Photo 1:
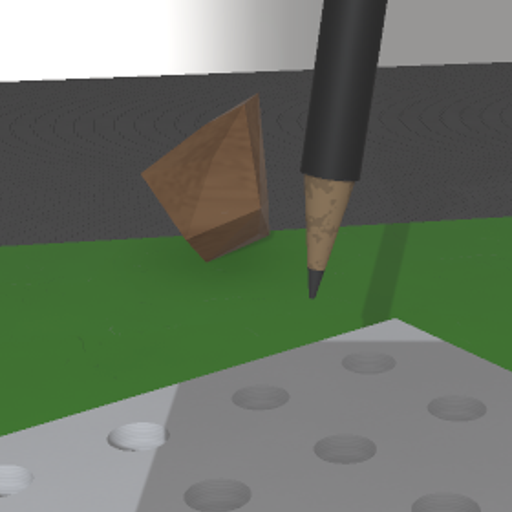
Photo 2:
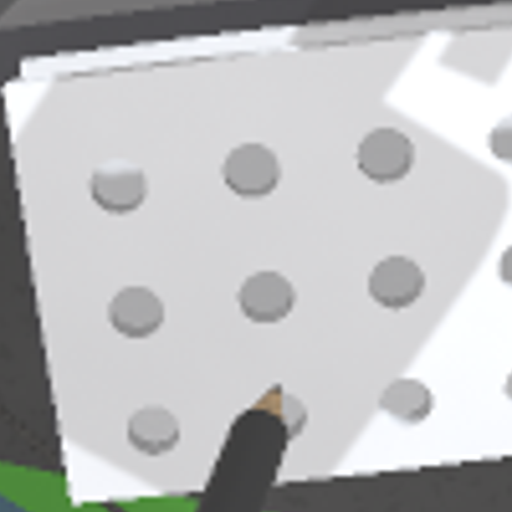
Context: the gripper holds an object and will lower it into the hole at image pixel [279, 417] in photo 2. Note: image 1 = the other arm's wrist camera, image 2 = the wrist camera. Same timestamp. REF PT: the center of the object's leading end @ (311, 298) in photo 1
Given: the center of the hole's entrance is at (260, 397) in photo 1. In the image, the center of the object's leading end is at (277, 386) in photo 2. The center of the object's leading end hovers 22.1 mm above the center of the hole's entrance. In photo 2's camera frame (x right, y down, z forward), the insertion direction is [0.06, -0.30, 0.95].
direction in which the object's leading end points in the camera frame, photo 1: [-0.15, 0.95, 0.28]
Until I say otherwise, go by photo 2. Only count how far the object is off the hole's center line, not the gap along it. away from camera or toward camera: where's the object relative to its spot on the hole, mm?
toward camera, 15 mm
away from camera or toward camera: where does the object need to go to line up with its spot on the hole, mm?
away from camera, 15 mm
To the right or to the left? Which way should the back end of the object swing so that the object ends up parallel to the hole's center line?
right
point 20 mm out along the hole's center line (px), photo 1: (257, 282)
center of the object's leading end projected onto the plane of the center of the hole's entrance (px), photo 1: (313, 431)
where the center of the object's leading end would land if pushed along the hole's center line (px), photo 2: (273, 337)
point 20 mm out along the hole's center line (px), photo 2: (284, 465)
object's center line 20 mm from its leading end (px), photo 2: (257, 439)
